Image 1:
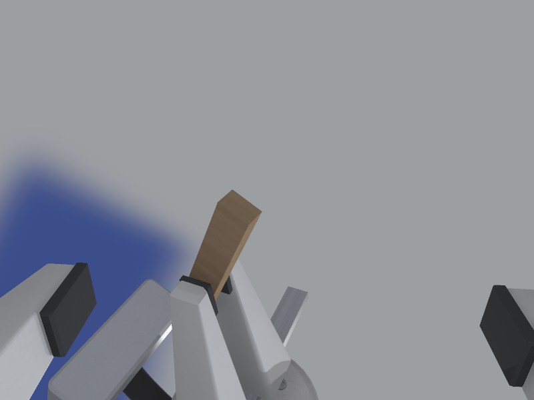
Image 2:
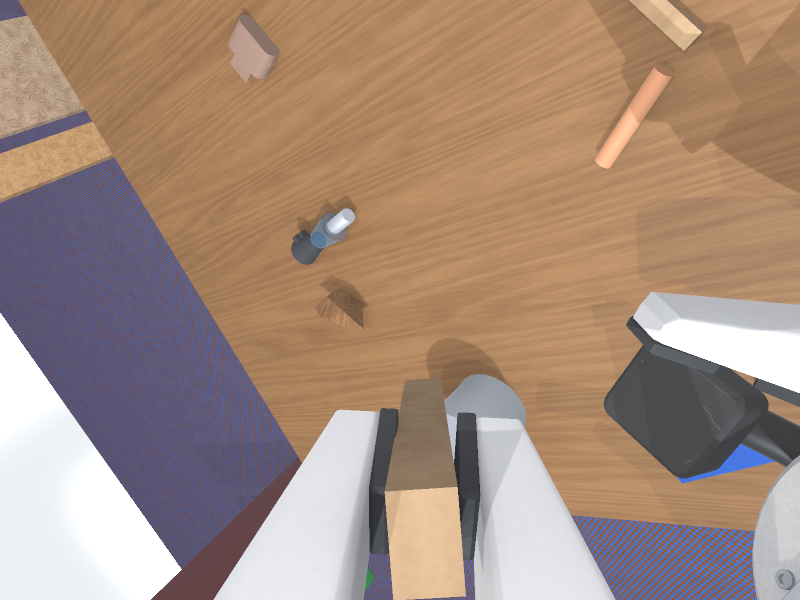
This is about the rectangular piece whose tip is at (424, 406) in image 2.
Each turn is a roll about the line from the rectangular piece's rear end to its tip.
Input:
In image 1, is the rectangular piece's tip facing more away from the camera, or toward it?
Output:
Toward

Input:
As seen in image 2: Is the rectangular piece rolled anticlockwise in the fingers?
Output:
Yes
